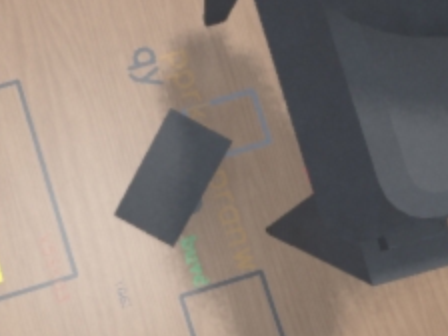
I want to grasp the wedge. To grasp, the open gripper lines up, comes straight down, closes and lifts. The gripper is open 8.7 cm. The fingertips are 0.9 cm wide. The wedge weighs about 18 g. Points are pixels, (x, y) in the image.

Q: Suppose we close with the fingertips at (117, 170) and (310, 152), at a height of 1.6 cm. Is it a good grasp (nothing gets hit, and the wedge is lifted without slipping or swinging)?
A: No.
